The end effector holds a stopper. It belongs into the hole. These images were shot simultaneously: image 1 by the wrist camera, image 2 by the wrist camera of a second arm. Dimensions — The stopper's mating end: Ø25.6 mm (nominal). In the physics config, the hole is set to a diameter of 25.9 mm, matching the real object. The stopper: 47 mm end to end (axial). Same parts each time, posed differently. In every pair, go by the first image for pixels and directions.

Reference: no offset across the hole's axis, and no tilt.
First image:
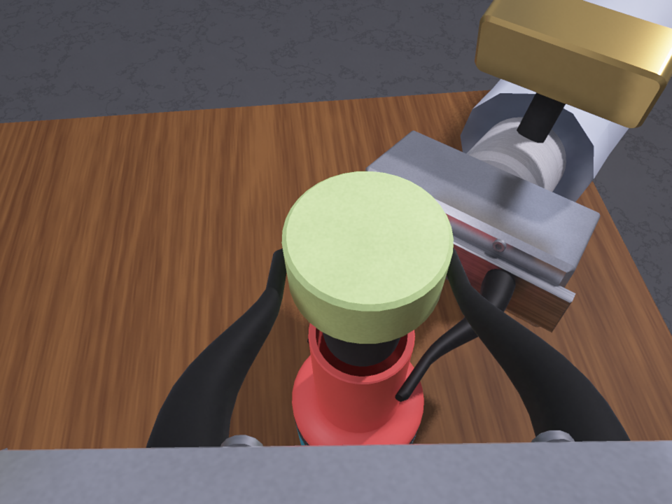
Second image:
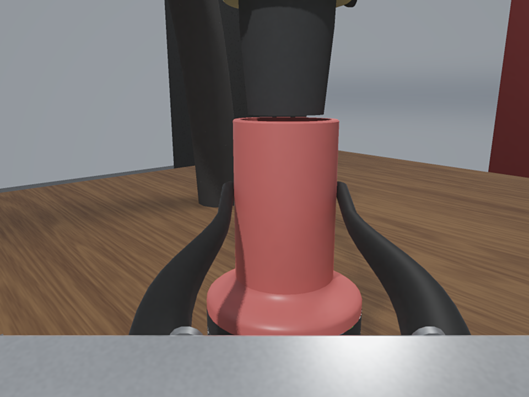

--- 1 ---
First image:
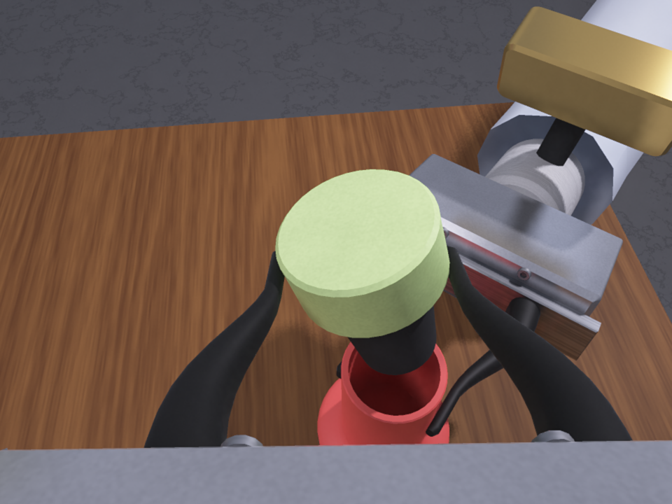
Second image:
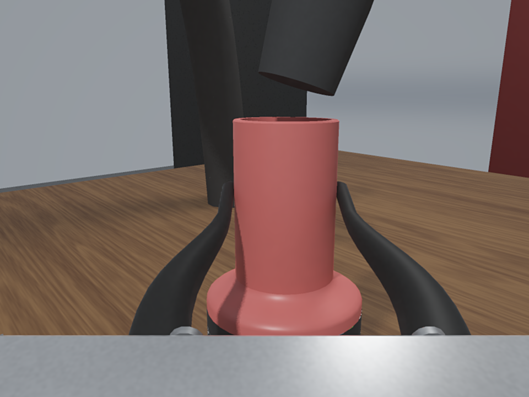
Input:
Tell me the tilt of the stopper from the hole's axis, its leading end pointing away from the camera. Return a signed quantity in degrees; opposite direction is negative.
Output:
-3.5

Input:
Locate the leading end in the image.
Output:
(397, 339)

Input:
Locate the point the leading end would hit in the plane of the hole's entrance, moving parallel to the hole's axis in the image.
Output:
(394, 353)

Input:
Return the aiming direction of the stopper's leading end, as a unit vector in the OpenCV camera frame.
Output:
[0.28, 0.63, 0.72]

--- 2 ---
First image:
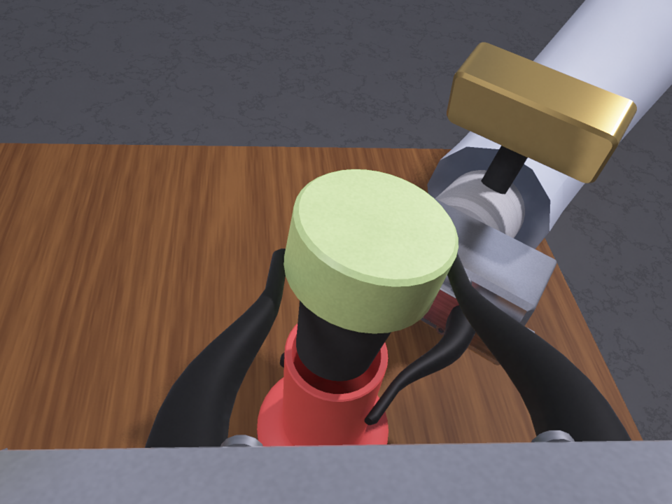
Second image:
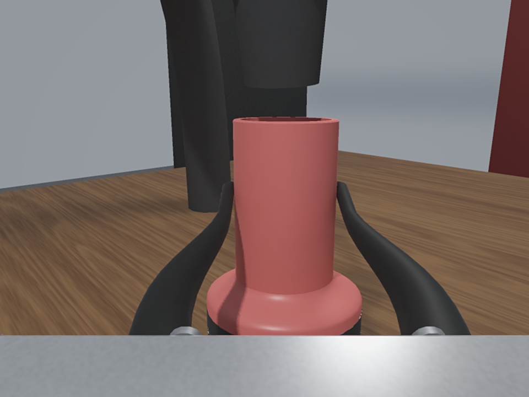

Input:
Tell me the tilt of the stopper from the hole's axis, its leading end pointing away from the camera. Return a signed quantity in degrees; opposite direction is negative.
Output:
-6.5

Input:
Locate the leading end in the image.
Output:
(335, 346)

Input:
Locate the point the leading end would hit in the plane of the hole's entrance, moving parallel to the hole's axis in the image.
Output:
(331, 363)

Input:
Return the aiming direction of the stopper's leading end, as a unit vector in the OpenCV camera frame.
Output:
[-0.20, 0.70, 0.69]

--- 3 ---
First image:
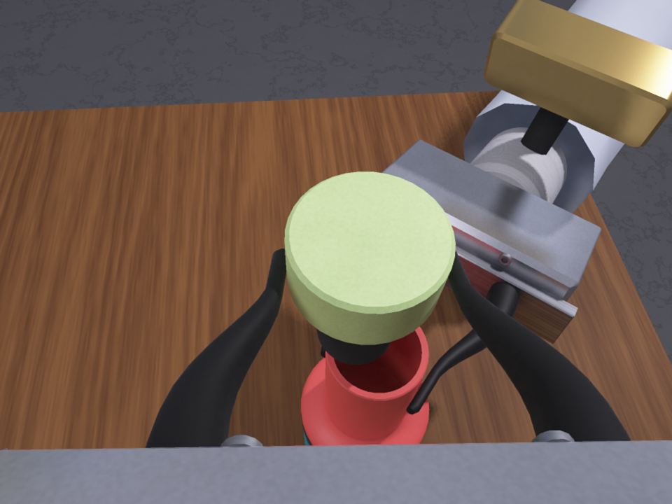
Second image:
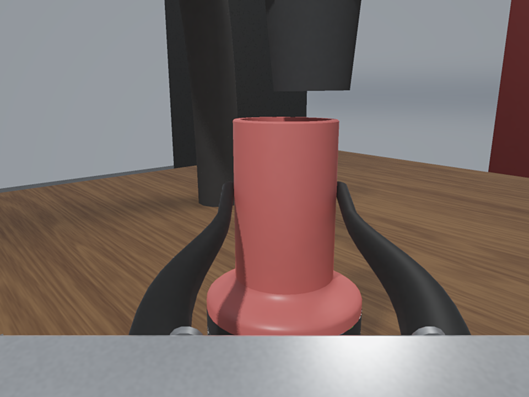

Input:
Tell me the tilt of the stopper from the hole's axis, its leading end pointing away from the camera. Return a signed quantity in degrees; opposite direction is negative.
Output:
-0.6

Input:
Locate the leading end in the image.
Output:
(355, 328)

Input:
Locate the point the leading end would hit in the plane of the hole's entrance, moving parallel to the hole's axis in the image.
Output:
(353, 339)

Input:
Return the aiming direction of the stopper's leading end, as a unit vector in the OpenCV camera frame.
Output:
[-0.04, 0.54, 0.84]
